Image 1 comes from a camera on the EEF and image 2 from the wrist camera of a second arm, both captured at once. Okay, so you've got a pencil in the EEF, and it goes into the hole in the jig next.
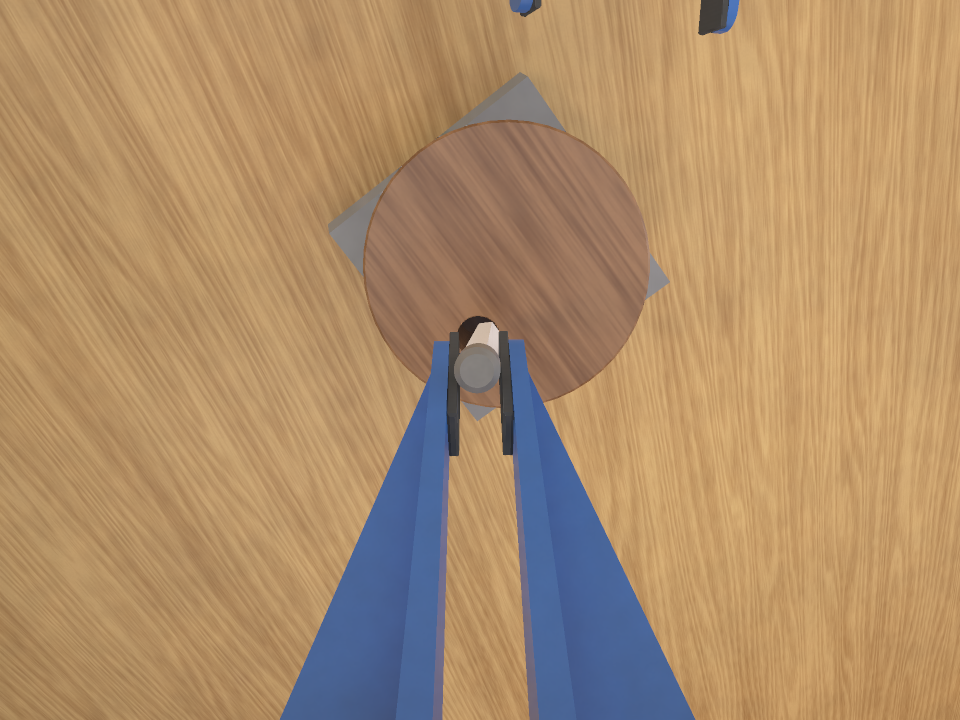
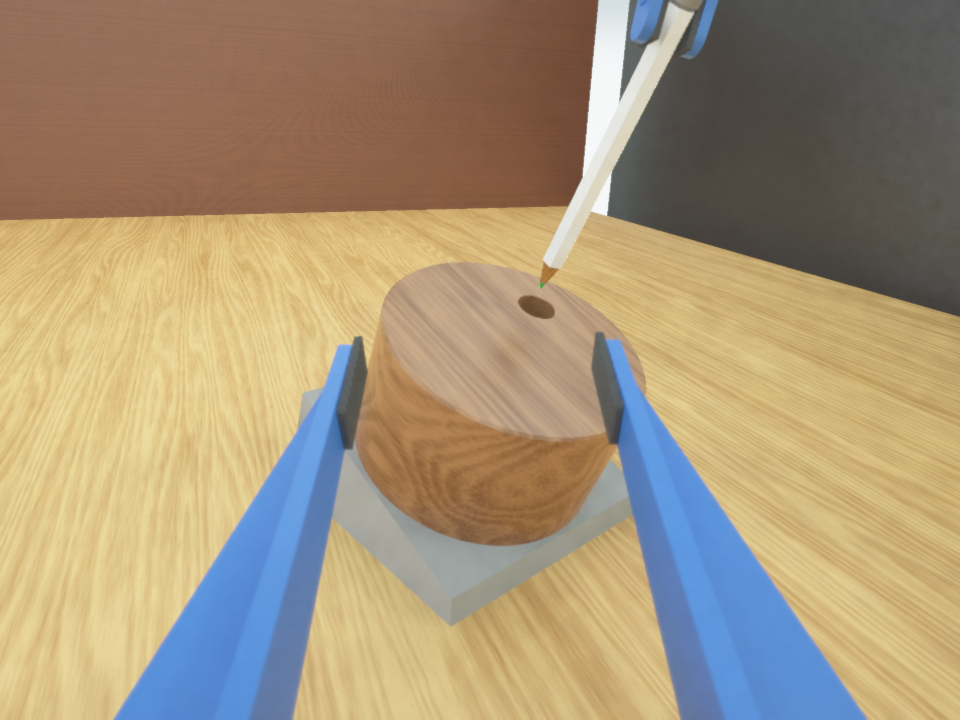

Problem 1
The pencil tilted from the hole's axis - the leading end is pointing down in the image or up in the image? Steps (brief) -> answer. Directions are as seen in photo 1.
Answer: Leading end at x=487, y=331
50 mm back along its center line: x=483, y=345
If it were straight, that would be at x=491, y=371
The difference has a component of 25.7 px up in the image
At about 4.34 px/mm, that's 25.7 / 4.34 = 5.9 mm
Its rear end leans asin(5.9 / 50) = 7° that way, so its leading end points down in the image
Final answer: down
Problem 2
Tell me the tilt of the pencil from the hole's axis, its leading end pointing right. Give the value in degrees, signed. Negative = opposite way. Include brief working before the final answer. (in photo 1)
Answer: Leading end at x=487, y=331
50 mm back along its center line: x=483, y=345
If it were straight, that would be at x=491, y=371
The difference has a component of 7.2 px left
At about 4.44 px/mm, that's 7.2 / 4.44 = 1.6 mm
Its rear end leans asin(1.6 / 50) = 2° that way, so its leading end points right
Final answer: 2
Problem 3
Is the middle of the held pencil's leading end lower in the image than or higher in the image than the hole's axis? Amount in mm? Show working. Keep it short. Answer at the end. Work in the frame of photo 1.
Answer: Leading end at x=487, y=331, hole at x=478, y=337
Gap along the axis ≈ 9.5 mm
Pushed straight in, it lands at x=487, y=325
Its miss has a component of 11.7 px up in the image
Scale that way ≈ 3.19 px/mm
Offset = 11.7 / 3.19 = 3.7 mm
Final answer: higher, 3.7 mm
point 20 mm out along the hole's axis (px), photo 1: x=478, y=350
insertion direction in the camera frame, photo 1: [0.00, -0.22, 0.98]
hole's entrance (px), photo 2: x=537, y=306
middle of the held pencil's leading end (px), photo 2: x=540, y=288
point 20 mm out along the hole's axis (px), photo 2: x=557, y=257
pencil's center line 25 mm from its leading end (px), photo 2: x=570, y=226
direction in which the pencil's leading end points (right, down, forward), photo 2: [-0.31, 0.67, 0.68]
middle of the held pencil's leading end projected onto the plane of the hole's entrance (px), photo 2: x=530, y=311
